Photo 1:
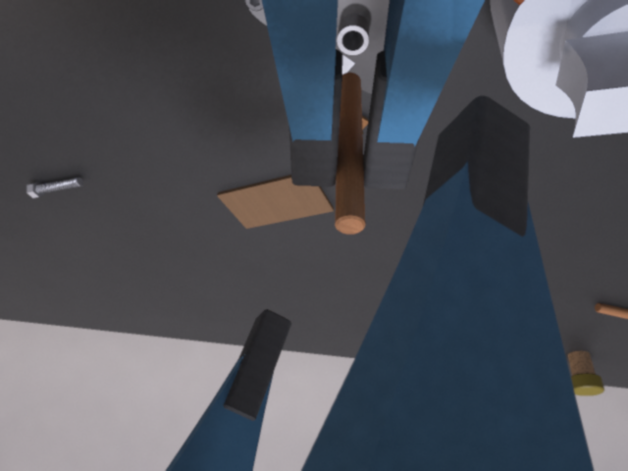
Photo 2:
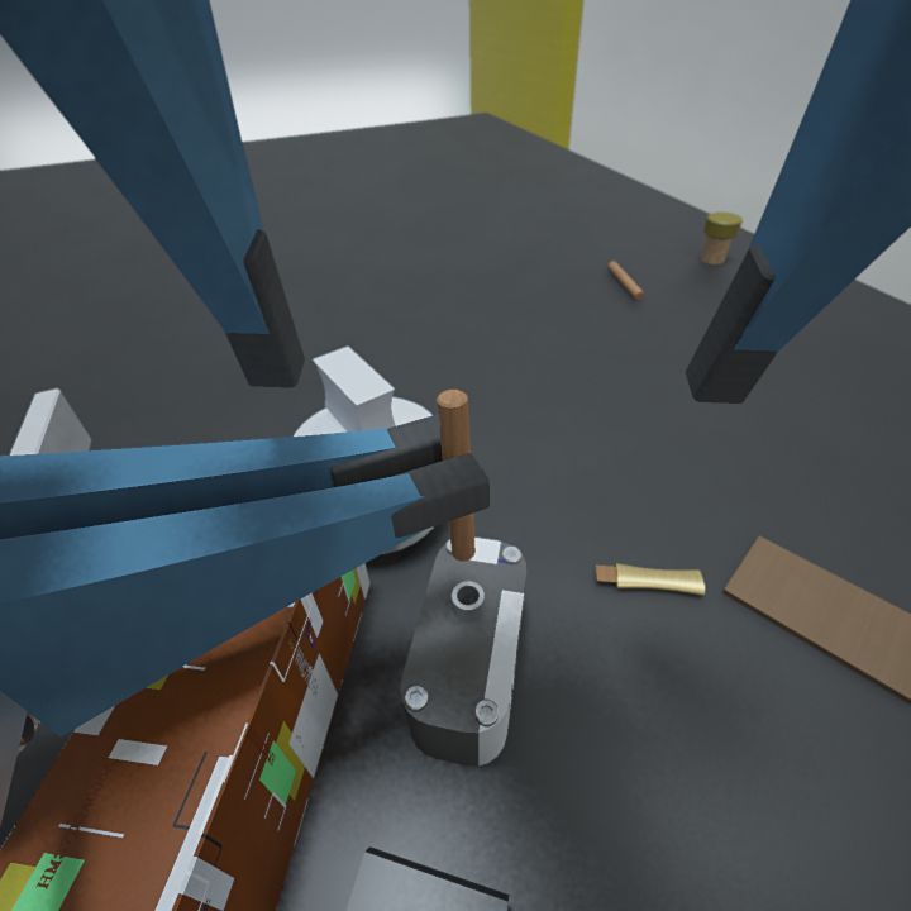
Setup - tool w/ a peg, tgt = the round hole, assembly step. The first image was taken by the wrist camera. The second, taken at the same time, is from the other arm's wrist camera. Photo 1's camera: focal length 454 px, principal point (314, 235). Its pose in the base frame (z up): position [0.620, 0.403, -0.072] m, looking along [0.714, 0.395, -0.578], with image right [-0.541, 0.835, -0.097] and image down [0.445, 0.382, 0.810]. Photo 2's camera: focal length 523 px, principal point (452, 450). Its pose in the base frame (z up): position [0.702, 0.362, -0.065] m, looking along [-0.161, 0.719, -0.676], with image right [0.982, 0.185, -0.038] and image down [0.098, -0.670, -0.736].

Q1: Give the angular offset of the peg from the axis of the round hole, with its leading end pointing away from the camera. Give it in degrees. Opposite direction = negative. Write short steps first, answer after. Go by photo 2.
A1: Leading end at (463, 552)
30 mm back along its center line: (457, 469)
If it were straight, that would be at (460, 473)
The difference has a component of 4.6 px away from the camera
At about 3.08 px/mm, that's 4.6 / 3.08 = 1.5 mm
Its tail end leans asin(1.5 / 30) = 3° that way, so its leading end points toward the camera
Final answer: -3
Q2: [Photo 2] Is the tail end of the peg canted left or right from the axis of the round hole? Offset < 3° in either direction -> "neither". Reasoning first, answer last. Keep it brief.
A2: Leading end at (463, 552)
30 mm back along its center line: (457, 469)
If it were straight, that would be at (460, 473)
The difference has a component of 3.0 px left
At about 4.36 px/mm, that's 3.0 / 4.36 = 0.7 mm
Its tail end leans asin(0.7 / 30) = 1° that way, so its leading end points right
Final answer: neither
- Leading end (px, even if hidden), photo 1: (349, 81)
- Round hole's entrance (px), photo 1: (352, 40)
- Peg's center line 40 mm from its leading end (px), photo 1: (349, 191)
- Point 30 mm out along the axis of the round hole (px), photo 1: (347, 104)
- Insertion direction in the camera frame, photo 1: [0.10, -0.81, 0.58]
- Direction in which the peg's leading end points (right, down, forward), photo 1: [0.04, -0.81, 0.58]
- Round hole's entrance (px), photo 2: (467, 595)
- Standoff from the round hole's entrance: 21.2 mm
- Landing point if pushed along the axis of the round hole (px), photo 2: (465, 596)
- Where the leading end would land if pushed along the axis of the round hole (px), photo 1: (353, 38)
